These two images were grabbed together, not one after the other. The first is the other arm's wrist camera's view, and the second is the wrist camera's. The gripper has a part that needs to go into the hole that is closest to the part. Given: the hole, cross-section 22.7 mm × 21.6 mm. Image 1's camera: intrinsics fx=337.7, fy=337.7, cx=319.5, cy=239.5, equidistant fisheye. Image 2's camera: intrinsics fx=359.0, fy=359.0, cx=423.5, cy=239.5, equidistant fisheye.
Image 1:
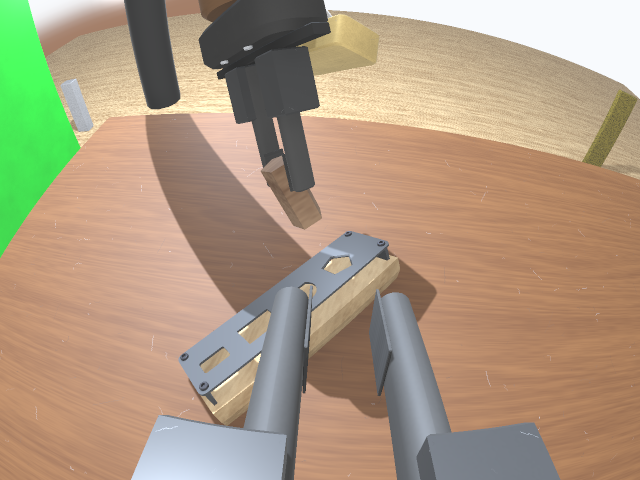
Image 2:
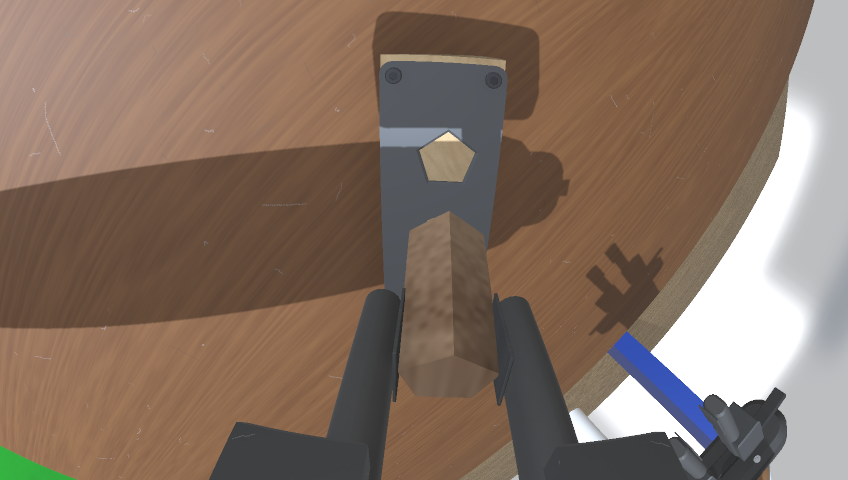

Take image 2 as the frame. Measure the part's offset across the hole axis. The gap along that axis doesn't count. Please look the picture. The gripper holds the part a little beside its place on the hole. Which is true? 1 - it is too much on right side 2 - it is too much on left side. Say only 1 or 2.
2

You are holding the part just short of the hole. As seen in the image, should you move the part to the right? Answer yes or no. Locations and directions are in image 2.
Yes

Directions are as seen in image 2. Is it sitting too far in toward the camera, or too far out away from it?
Too far out away from it

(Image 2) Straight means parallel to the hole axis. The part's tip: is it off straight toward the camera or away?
Toward, by 10°.
